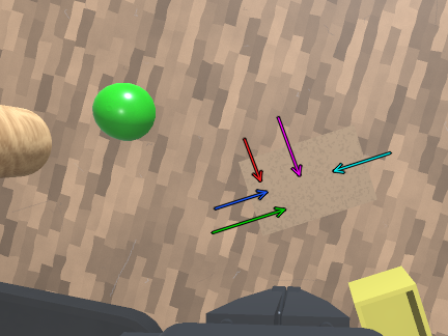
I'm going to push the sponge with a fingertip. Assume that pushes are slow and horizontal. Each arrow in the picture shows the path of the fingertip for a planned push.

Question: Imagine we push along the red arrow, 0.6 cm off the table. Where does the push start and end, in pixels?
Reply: From [244, 139] to [260, 180]

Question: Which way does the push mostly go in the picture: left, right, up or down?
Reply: down

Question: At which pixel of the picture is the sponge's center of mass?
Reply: [308, 179]

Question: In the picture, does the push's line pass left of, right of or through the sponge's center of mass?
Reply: Left of it

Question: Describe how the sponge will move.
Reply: It slides, and turns counterclockwise by about 25° (seen from above).
